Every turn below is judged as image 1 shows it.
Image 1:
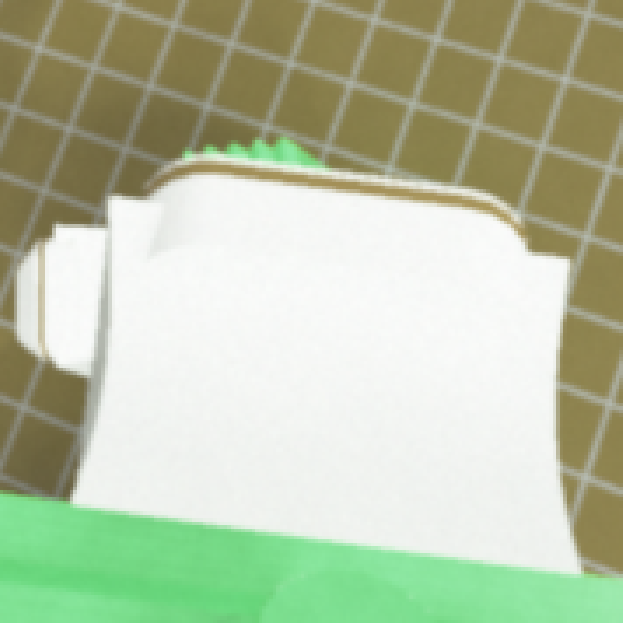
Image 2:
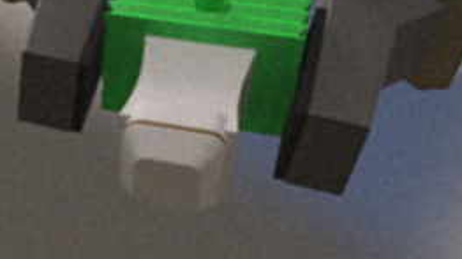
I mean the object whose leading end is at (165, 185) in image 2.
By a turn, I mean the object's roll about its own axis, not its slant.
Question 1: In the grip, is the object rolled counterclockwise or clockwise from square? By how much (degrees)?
5° clockwise
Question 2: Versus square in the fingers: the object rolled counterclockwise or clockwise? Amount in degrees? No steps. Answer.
5° clockwise
